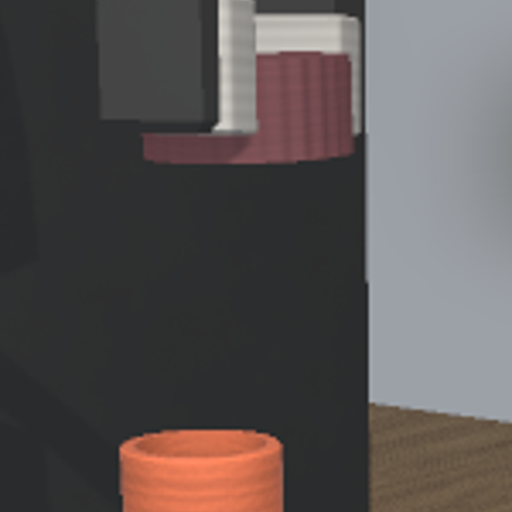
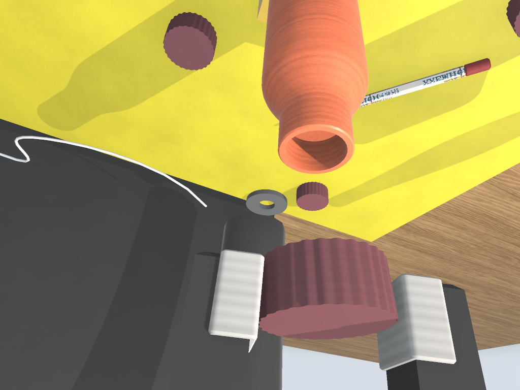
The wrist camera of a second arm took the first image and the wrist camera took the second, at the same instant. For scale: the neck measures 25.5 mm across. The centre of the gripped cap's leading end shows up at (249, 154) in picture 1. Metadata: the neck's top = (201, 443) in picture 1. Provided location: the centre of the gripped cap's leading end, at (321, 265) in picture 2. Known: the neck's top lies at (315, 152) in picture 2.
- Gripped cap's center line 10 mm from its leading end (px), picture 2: (324, 306)
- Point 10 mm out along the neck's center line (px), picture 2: (316, 176)
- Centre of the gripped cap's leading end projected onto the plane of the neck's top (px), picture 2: (317, 133)
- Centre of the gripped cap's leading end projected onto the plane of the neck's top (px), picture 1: (257, 445)

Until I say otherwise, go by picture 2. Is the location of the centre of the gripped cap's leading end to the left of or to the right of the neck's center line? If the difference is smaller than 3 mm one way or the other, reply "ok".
ok

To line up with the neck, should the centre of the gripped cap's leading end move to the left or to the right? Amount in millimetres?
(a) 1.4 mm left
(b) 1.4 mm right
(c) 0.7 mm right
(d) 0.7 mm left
d

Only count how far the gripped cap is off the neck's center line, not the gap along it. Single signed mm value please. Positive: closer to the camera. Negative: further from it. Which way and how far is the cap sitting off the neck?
9.1

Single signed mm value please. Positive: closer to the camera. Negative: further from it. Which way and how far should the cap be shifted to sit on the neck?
-9.1

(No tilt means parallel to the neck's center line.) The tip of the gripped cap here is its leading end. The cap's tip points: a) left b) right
a

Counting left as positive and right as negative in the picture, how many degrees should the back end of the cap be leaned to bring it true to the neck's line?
3°

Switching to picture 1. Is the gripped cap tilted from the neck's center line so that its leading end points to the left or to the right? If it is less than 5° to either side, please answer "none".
none

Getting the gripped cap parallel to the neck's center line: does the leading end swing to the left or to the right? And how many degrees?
Left, 1°

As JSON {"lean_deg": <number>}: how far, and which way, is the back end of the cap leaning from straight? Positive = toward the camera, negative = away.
{"lean_deg": 3}

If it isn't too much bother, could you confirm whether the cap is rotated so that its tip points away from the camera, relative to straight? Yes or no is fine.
Yes
